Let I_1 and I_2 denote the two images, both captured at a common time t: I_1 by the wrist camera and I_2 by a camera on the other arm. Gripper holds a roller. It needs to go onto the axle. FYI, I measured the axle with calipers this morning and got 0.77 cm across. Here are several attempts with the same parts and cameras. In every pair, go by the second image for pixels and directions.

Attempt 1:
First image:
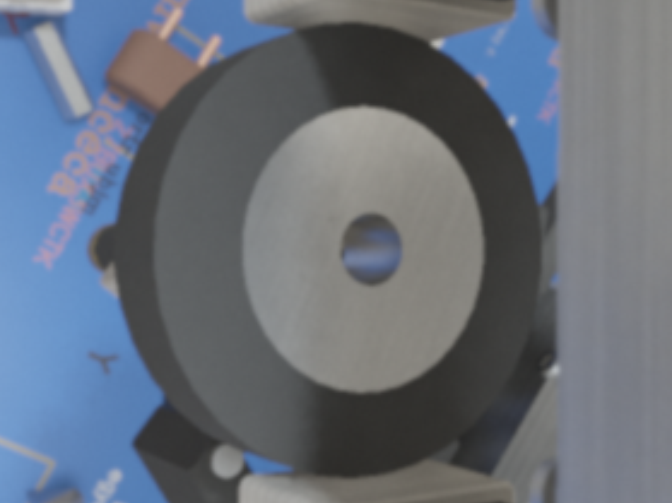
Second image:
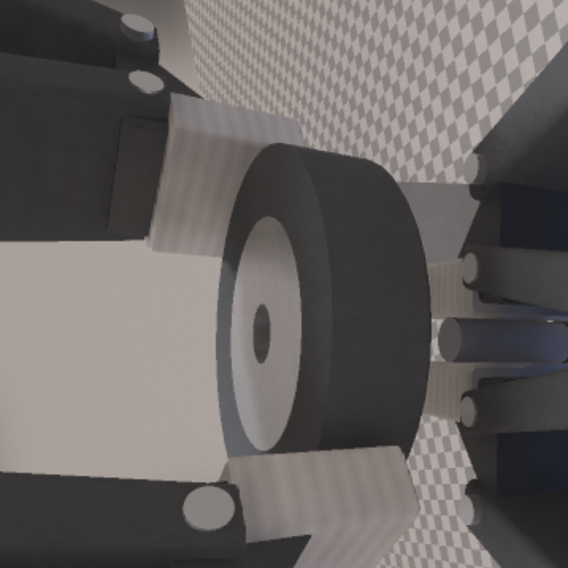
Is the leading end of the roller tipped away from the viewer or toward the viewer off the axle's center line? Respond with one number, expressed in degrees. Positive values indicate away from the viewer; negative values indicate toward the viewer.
0.0
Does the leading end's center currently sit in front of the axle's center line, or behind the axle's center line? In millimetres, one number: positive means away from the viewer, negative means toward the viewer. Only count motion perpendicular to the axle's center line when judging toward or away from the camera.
0
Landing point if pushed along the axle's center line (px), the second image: (449, 339)

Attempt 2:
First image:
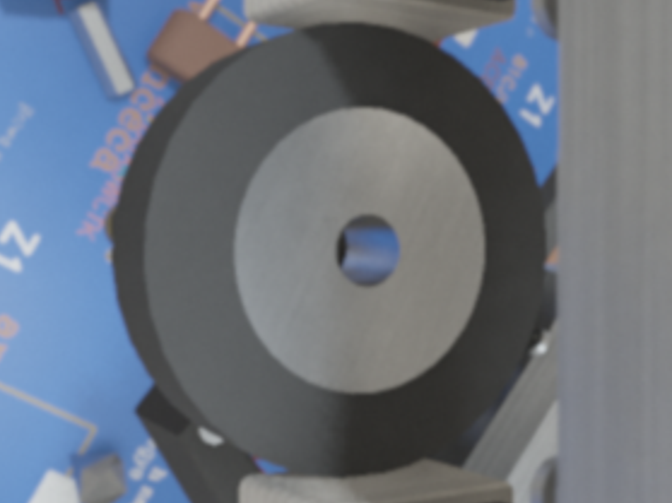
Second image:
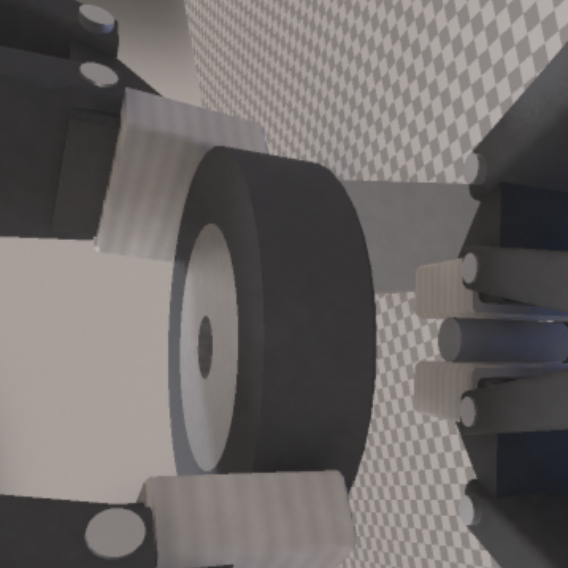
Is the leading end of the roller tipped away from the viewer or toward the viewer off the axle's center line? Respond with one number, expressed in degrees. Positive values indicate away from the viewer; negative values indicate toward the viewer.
0.0
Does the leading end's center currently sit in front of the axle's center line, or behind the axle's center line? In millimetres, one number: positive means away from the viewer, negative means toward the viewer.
-1
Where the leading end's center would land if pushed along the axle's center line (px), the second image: (451, 351)

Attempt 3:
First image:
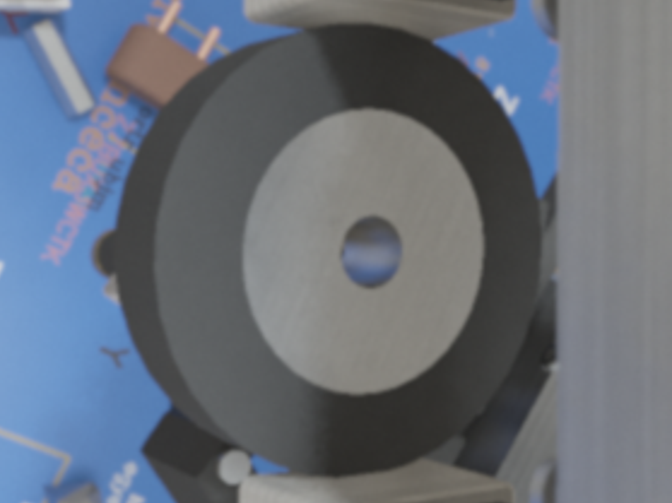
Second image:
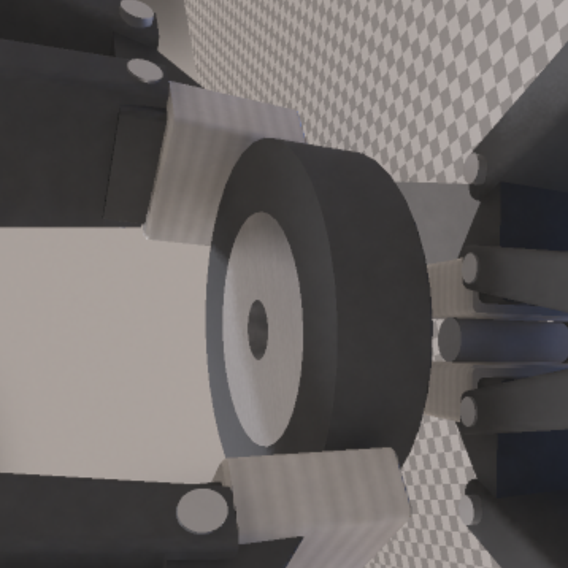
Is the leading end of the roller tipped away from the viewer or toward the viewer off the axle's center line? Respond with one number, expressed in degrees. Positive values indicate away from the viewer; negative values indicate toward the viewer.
+2.7
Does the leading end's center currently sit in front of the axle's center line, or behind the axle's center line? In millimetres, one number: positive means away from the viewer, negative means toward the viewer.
+1
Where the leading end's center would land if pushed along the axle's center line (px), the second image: (446, 333)

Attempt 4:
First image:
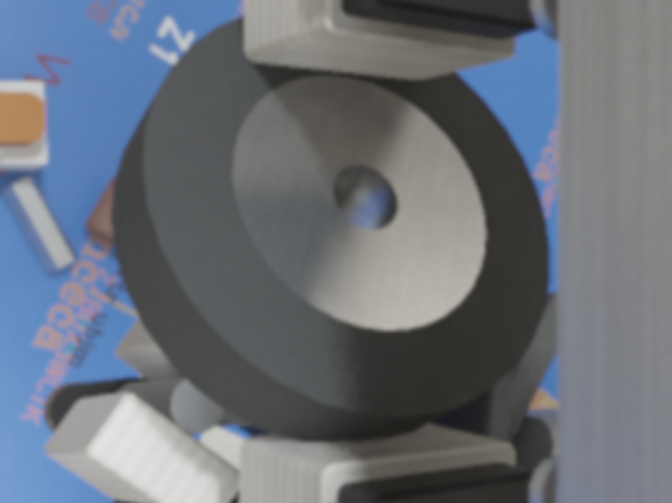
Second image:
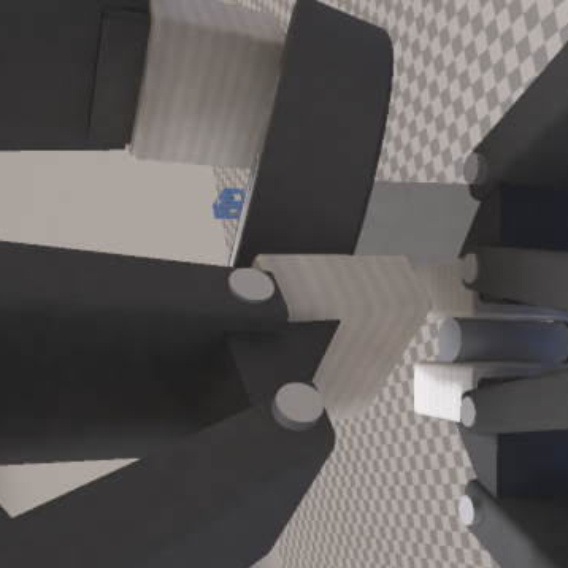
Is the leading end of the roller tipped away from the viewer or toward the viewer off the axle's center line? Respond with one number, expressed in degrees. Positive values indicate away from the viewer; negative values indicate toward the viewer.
-12.7
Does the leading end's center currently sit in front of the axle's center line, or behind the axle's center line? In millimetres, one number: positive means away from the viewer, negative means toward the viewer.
+7
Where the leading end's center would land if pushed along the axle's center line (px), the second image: (438, 218)

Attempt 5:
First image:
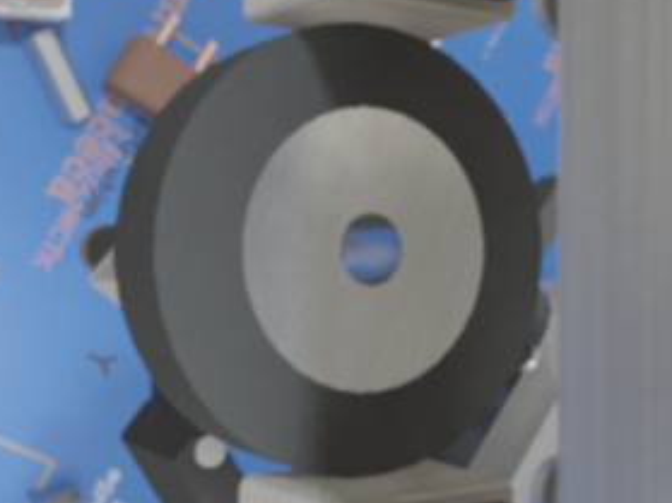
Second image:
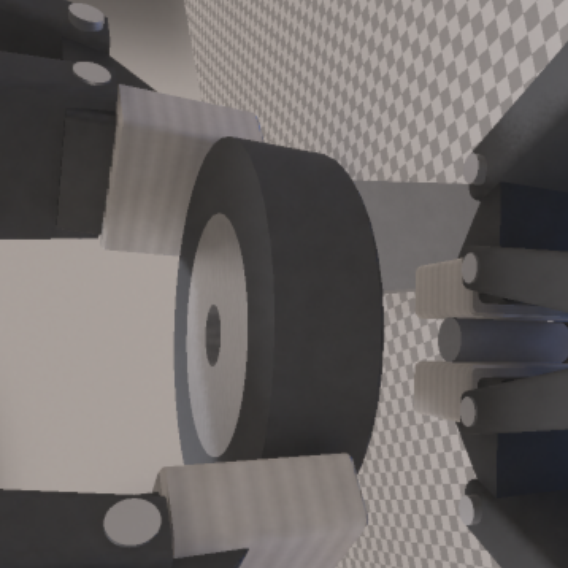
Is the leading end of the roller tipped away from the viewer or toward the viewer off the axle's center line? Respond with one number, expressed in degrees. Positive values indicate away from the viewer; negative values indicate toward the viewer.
+0.4
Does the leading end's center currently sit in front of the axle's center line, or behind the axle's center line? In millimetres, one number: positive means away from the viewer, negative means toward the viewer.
0
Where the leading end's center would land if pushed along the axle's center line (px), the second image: (449, 342)
